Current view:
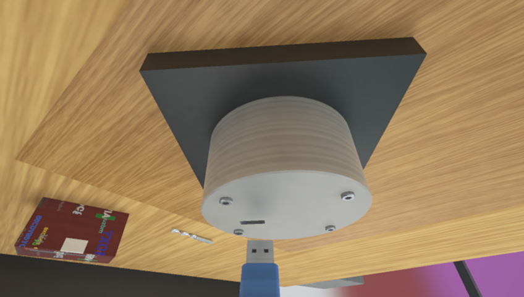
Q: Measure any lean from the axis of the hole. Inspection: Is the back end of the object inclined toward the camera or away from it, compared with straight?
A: The back end is inclined 21° toward the camera.

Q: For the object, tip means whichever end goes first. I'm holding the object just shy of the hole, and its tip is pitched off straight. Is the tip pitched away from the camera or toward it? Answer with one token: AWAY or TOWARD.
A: AWAY

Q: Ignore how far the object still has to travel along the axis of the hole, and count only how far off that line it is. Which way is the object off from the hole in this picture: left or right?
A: right

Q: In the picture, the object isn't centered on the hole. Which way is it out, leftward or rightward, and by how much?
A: Rightward, 3.7 mm

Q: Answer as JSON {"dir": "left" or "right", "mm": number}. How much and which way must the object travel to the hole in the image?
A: {"dir": "left", "mm": 3.7}

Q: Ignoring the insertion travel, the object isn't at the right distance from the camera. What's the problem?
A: It's too close to the camera.

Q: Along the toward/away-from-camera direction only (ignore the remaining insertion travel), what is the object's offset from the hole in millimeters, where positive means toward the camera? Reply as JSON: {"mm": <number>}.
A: {"mm": 4.1}
